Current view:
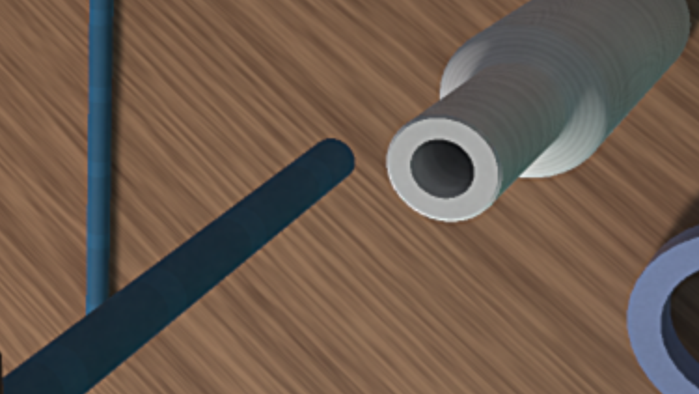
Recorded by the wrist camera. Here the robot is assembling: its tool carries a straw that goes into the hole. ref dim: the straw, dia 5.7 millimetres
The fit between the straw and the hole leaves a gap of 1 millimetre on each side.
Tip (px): (333, 158)
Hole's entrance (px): (441, 168)
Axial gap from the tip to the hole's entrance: 2 mm
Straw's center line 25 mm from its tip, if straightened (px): (250, 216)
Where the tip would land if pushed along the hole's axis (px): (339, 154)
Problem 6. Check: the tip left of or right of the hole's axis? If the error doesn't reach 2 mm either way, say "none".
Left
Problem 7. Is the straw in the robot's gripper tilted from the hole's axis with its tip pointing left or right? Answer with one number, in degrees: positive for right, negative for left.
0.1
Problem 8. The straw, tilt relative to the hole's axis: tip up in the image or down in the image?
Up
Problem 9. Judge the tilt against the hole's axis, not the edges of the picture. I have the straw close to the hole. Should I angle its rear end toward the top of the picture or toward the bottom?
Top
